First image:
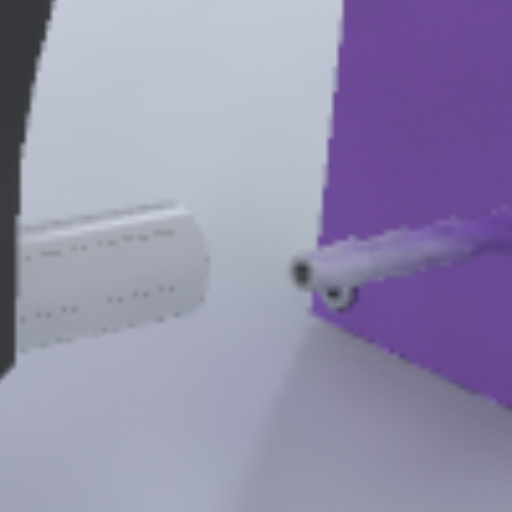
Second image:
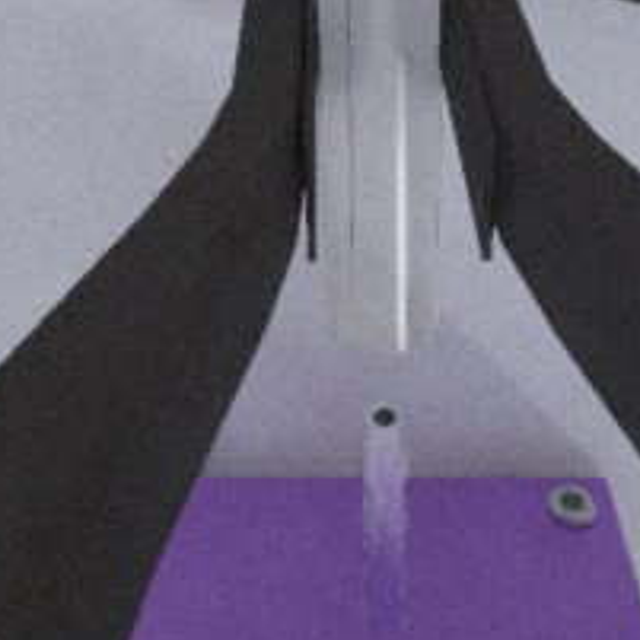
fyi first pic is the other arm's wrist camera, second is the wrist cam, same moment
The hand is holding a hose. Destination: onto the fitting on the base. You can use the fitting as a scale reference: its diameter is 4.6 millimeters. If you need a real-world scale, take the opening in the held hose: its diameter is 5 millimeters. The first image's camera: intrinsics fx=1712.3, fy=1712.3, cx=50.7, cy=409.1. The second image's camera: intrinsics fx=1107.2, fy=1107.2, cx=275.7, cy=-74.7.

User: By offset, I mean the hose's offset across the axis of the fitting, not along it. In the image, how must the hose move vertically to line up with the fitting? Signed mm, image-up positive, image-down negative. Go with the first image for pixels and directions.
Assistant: -3.6 mm
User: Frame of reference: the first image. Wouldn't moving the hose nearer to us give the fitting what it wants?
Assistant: No
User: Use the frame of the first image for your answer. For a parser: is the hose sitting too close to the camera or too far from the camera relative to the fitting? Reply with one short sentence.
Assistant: It is too close to the camera.
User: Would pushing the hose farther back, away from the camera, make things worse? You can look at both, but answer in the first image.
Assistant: No
